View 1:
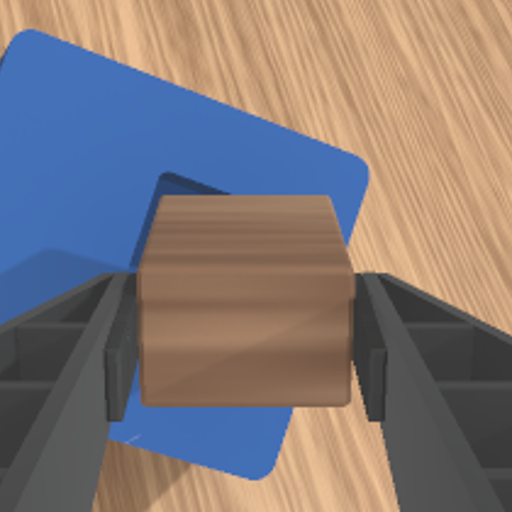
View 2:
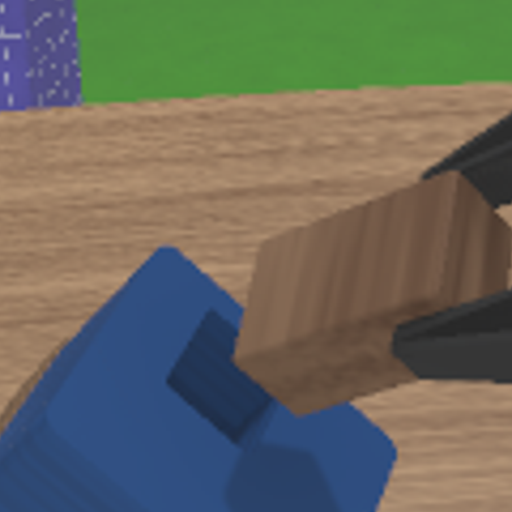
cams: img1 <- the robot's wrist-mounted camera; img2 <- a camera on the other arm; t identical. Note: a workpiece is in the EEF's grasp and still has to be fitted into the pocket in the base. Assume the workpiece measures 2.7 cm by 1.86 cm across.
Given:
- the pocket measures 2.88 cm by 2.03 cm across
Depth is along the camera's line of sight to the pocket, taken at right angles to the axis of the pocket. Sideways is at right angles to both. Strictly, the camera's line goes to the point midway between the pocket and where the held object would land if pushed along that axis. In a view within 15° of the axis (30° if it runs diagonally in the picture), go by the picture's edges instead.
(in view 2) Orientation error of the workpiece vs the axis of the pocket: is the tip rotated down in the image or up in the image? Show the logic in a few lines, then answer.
Tip at (277, 329)
30 mm back along its center line: (415, 282)
If it were straight, that would be at (389, 224)
The difference has a component of 60.2 px down in the image
At about 5.99 px/mm, that's 60.2 / 5.99 = 10.1 mm
Its tail end leans asin(10.1 / 30) = 20° that way, so its tip points up in the image
So: up
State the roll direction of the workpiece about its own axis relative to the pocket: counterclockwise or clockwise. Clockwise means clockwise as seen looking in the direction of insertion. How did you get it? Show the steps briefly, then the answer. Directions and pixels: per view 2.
Across its tip, its midline runs from (246, 302) to (306, 355)
Matched to the pocket, that would run from (251, 290) to (302, 367)
So it's rolled about 21° counterclockwise
So: counterclockwise
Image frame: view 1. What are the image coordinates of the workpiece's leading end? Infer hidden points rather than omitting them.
(245, 250)
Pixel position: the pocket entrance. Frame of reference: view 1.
(220, 252)
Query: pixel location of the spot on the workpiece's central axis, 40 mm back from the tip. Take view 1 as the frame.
(245, 333)
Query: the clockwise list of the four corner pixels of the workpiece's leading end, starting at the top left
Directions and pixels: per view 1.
(164, 198), (326, 198), (324, 301), (166, 301)
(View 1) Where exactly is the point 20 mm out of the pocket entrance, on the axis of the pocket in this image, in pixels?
(253, 256)
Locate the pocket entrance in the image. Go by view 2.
(230, 380)
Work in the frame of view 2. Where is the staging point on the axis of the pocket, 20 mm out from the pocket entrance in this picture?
(301, 313)
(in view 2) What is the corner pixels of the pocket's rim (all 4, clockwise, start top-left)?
(210, 306), (291, 377), (251, 458), (163, 382)
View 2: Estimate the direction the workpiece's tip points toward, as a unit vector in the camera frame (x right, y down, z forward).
[-0.79, 0.16, 0.59]
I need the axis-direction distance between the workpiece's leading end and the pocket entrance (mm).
14.4 mm
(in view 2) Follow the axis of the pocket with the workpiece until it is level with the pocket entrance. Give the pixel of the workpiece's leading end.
(226, 376)
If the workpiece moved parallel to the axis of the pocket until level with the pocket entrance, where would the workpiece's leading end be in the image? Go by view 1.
(222, 247)
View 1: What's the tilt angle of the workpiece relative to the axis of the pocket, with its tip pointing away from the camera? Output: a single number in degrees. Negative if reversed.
14
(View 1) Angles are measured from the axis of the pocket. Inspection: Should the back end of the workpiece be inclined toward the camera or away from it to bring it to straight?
The back end should be inclined 14° away from the camera.
